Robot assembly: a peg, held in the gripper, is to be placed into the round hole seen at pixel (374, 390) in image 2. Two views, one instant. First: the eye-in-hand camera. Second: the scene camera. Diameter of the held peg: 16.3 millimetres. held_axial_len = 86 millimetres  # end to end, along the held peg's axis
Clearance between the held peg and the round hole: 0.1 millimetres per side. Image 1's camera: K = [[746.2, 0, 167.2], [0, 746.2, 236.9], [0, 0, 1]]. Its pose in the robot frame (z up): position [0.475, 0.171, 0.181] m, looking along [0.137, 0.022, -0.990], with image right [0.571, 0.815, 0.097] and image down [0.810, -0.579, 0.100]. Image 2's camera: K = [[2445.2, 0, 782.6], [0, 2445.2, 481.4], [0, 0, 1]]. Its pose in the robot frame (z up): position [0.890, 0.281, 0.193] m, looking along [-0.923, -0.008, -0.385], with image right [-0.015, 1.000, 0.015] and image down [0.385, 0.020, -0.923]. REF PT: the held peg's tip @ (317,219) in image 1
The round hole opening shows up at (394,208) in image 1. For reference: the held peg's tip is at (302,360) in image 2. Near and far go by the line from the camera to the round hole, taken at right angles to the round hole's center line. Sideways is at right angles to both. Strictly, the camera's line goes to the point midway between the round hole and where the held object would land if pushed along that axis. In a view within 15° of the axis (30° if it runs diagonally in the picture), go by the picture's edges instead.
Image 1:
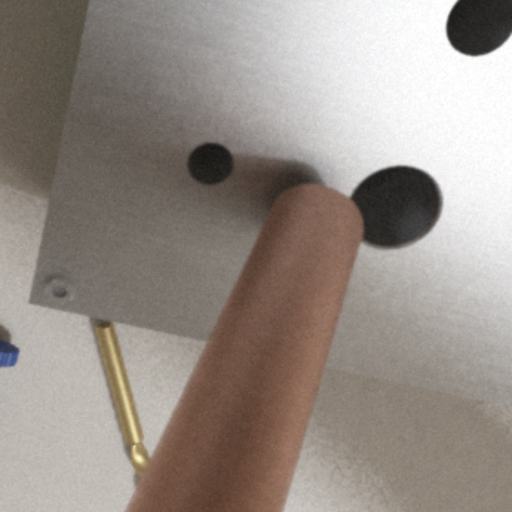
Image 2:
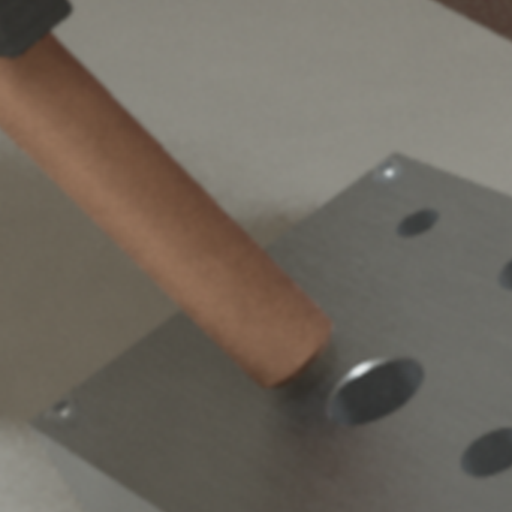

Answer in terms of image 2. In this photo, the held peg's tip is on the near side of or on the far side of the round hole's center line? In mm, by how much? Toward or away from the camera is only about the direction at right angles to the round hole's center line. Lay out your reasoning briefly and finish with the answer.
Image 2: tip at (302,360), round hole at (374,390)
Image 1: tip at (317,219), round hole at (394,208)
Let g be the gap along the axis, d the offset away from image 2's camera, and s the offset to the right in image 2
s ≈ -8.0 mm
In image 2 it looks 10.0 mm out along the axis: 0.85 g + 0.52 d + 0.01 s = 10.0
In image 1 it looks -4.4 mm out along the axis: 0.53 g - 0.78 d - 0.35 s = -4.4
Solving: g = 4.4 mm, d = 12.2 mm
So: 12.2 mm to the far side
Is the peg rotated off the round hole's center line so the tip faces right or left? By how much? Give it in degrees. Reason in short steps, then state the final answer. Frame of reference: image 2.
Tip at (302,360)
50 mm back along its center line: (85,140)
If it were straight, that would be at (165,113)
The difference has a component of 84.8 px left
At about 6.46 px/mm, that's 84.8 / 6.46 = 13.1 mm
Its rear end leans asin(13.1 / 50) = 15° that way, so its tip points right
So: 15° right
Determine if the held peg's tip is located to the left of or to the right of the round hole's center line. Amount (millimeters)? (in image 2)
8.0 mm left
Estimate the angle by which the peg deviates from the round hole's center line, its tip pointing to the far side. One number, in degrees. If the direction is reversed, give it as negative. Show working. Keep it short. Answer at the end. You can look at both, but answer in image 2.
If it were straight, the peg would be seen about 60° from end-on
It's seen about 75° from end-on
Its rear end leans 75 - 60 = 15° to the far side, so its tip points to the near side
So: -15
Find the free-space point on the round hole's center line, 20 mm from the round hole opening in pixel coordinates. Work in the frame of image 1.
(426,267)
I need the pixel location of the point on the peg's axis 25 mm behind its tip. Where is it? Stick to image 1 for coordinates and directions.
(284,305)
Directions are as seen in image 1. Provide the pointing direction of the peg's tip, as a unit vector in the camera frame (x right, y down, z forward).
[0.35, -0.54, 0.76]
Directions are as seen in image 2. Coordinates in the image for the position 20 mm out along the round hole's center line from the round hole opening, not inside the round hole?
(323,295)
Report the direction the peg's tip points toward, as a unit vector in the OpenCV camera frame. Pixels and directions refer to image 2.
[0.61, 0.68, 0.41]
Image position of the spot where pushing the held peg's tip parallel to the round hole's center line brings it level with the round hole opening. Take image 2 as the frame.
(313,379)
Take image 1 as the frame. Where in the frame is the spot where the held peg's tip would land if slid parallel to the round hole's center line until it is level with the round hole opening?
(313,207)
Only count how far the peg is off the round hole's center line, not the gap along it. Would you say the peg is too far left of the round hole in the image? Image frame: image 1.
Yes
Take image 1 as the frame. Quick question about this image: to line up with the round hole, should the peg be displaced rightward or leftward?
It should be displaced rightward.
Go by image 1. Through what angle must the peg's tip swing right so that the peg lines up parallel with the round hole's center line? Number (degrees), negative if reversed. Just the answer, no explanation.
-20
